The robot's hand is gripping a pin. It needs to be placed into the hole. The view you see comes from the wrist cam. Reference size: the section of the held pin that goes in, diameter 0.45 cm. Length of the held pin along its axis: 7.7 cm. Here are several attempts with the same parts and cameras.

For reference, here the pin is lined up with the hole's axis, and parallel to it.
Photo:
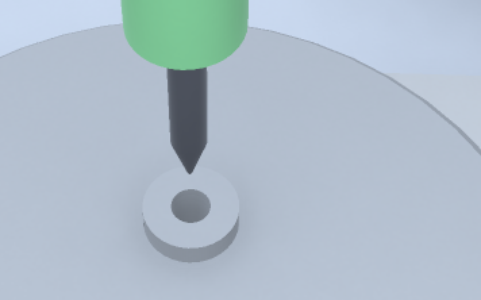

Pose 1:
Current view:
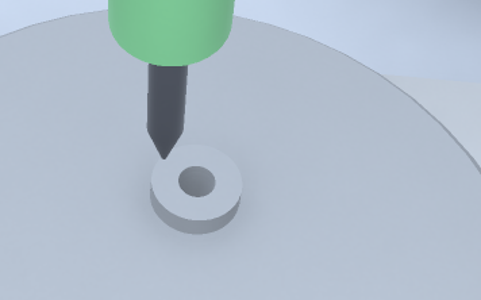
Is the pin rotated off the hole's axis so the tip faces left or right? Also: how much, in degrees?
Right, 1.6°
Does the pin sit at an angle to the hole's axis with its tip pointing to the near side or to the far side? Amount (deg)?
Far side, 3.3°
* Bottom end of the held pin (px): (163, 157)
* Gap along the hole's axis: 12.6 mm

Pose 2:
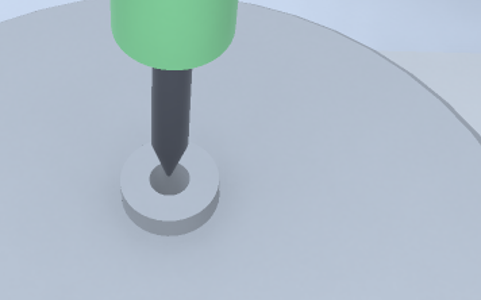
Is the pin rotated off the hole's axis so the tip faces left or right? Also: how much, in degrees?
Left, 2.8°
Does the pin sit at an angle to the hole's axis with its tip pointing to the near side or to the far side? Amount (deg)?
Near side, 0.4°
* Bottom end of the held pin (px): (168, 174)
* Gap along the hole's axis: 2.7 mm

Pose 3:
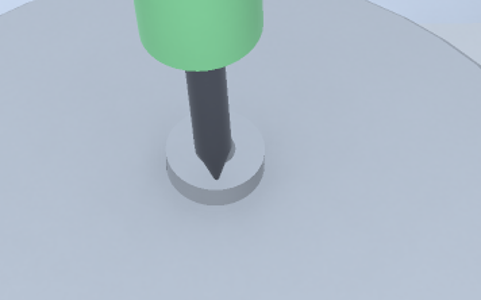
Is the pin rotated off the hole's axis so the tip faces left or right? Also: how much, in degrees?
Right, 3.5°
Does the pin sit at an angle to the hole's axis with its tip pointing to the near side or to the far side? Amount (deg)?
Near side, 1.3°
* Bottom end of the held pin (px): (216, 177)
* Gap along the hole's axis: 0.2 mm

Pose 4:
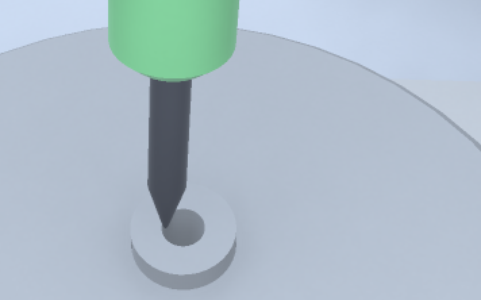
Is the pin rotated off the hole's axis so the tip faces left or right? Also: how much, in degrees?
Left, 3.8°
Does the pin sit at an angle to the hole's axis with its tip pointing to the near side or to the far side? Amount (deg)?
Near side, 11.7°
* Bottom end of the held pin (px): (165, 226)
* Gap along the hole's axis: 0.2 mm

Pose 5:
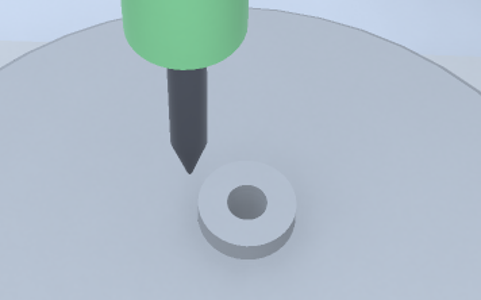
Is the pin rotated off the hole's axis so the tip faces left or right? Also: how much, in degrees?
Right, 0.3°
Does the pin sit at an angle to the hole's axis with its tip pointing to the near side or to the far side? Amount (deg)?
Near side, 2.6°
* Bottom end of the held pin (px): (189, 171)
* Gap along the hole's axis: 5.8 mm

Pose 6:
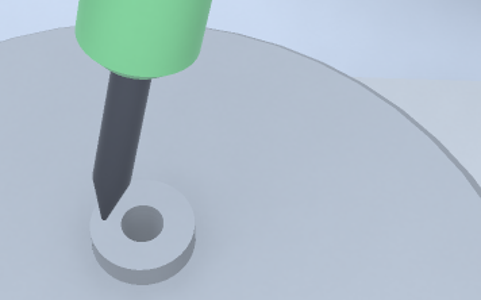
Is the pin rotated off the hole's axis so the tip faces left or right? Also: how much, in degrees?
Left, 12.5°
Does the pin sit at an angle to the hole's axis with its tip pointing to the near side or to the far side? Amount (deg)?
Near side, 9.4°
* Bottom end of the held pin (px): (104, 218)
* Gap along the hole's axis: 1.8 mm

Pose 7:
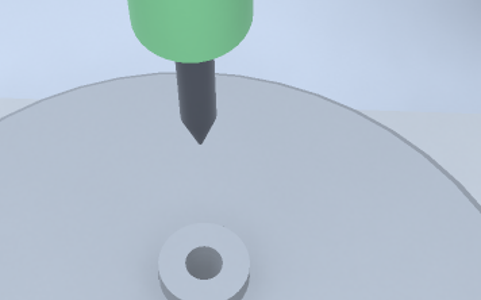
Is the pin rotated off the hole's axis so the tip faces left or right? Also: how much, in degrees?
Right, 1.4°
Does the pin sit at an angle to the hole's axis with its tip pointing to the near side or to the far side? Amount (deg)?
Far side, 4.5°
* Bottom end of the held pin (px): (200, 142)
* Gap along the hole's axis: 20.2 mm
